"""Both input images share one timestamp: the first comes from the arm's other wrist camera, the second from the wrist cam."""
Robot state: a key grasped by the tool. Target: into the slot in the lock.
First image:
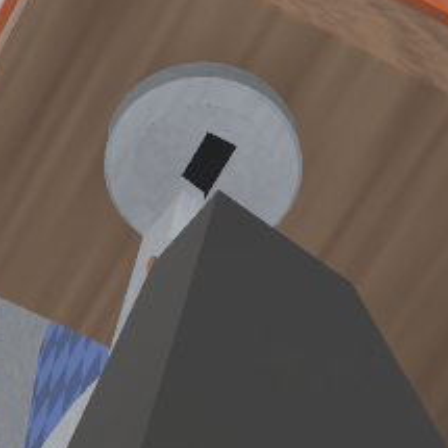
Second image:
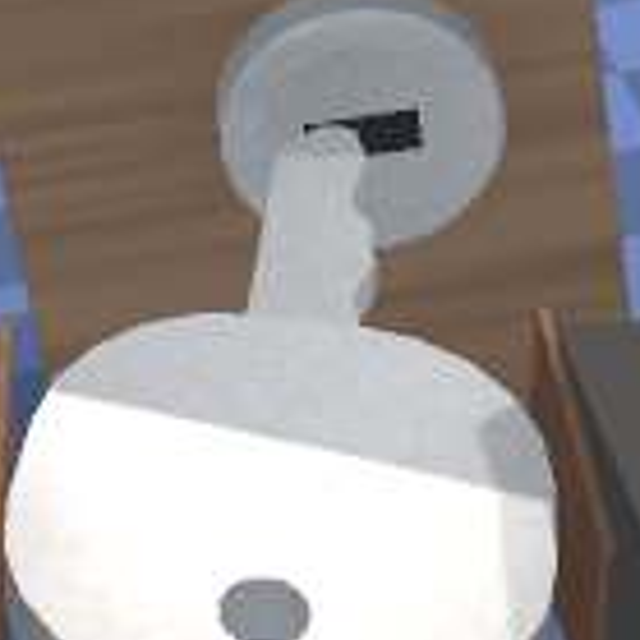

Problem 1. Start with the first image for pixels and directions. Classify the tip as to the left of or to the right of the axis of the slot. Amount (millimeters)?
1.5 mm left
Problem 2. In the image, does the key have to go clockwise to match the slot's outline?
No.
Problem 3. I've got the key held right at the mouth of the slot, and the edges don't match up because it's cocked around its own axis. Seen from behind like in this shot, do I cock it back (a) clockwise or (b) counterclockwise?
b
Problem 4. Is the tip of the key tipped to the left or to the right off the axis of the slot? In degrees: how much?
10° right
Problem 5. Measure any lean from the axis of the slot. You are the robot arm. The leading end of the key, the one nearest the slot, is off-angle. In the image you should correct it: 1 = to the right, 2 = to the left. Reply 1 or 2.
2
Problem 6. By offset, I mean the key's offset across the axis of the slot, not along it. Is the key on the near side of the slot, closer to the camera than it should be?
No
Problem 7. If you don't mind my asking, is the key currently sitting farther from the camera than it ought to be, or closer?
farther
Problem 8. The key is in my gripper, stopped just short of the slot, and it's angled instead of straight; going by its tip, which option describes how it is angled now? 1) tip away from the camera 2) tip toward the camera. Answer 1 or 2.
2
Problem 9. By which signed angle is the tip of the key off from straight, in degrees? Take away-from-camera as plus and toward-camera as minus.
-6°
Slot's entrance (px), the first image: (203, 170)
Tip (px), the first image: (186, 191)
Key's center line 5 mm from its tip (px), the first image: (175, 230)
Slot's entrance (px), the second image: (363, 136)
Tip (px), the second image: (337, 144)
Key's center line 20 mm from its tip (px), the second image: (305, 361)
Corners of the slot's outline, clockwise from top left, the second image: (303, 125), (417, 107), (423, 147), (310, 164)
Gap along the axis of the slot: 1.5 mm
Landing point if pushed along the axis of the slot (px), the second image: (334, 129)
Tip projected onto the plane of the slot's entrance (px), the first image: (185, 181)
